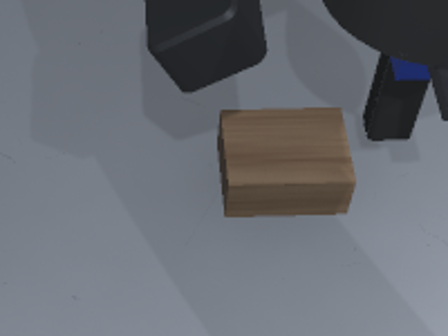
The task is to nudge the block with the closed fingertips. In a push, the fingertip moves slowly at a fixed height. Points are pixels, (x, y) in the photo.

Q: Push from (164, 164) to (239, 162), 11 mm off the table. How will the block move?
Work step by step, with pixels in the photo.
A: In the photo, it goes mostly right.
The center of mass is at (283, 161).
The push's line passes through the center of mass.
Pushing right, through the center of mass, slides it with almost no turn.
Answer: It slides along with almost no turn.
